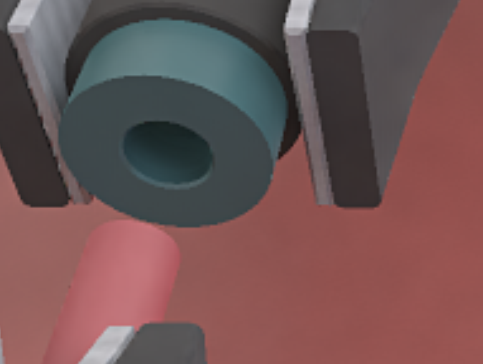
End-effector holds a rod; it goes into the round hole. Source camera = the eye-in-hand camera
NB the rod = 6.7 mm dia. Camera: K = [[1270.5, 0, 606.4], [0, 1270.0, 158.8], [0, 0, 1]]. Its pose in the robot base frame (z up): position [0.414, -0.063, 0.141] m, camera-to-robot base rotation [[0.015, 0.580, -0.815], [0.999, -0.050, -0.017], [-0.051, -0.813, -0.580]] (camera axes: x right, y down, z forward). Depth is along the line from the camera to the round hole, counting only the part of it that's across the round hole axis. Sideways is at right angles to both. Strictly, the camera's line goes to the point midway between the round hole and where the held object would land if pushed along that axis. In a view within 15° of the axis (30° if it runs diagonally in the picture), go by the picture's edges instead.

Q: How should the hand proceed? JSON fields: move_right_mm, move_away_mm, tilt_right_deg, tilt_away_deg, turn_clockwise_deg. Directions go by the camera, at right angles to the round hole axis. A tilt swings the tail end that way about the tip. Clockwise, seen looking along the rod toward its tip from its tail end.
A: {"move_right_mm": 0.0, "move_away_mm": 0.1, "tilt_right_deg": 0, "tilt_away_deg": 0, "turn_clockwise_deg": 0}
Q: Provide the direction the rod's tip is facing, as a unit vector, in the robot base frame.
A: [-0.99, 0.00, 0.14]
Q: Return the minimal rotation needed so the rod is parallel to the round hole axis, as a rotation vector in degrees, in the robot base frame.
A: [0, 0, 0]
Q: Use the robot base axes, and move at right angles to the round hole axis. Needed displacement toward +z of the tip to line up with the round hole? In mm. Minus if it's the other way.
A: -0.1
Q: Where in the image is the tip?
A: (134, 251)
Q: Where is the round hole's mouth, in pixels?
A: (167, 155)
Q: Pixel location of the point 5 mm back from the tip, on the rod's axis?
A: (117, 302)
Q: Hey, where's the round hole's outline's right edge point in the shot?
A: (210, 168)
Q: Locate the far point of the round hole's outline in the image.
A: (157, 183)
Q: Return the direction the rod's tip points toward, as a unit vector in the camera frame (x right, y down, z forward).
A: [-0.02, -0.69, 0.73]
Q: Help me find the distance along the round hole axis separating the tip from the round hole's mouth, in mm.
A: 10.5 mm
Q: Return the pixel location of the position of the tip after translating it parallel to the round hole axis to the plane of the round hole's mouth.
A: (166, 154)
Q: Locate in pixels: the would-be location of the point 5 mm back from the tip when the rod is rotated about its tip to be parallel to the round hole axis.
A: (117, 302)
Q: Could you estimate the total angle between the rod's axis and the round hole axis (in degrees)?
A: 0 deg
